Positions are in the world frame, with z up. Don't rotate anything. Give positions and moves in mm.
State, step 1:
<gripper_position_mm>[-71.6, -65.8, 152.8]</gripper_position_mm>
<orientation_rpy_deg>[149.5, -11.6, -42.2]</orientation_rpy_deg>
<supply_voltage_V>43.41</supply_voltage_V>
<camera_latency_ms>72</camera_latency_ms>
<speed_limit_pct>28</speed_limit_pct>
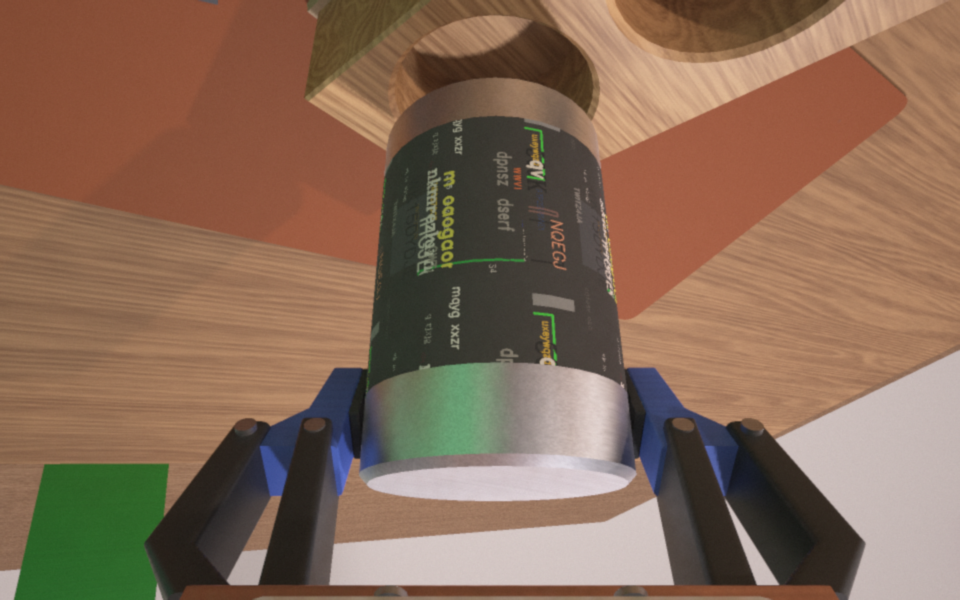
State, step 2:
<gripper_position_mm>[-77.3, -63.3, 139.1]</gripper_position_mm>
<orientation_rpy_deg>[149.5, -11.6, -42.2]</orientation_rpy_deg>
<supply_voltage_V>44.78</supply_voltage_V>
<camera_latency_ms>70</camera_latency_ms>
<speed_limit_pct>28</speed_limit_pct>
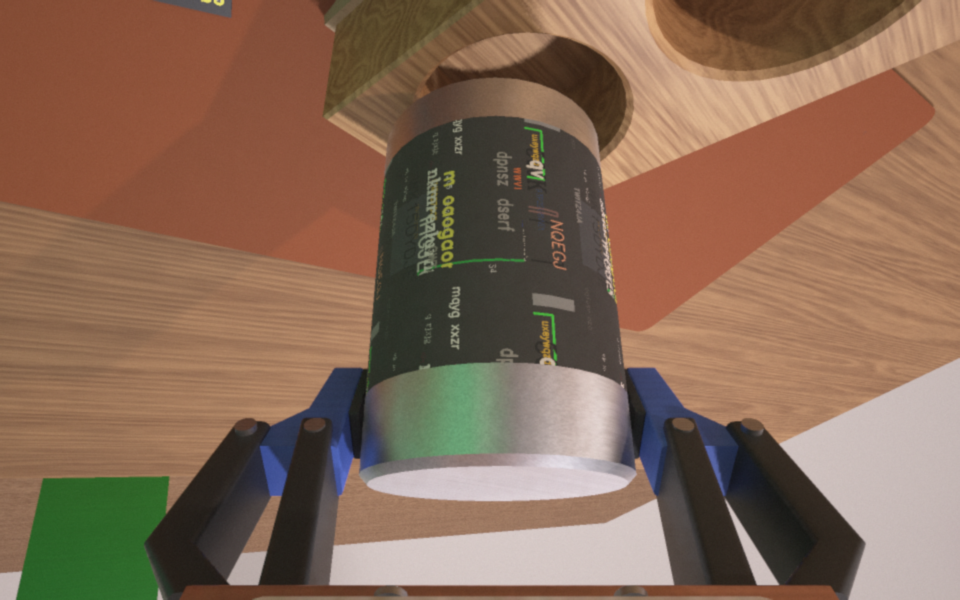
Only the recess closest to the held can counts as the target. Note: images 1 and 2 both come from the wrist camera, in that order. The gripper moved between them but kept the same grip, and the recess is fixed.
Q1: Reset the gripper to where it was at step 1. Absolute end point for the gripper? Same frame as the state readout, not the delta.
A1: [-71.6, -65.8, 152.8]

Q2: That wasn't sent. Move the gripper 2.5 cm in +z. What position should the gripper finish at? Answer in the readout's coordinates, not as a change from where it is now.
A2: [-77.3, -63.3, 164.1]
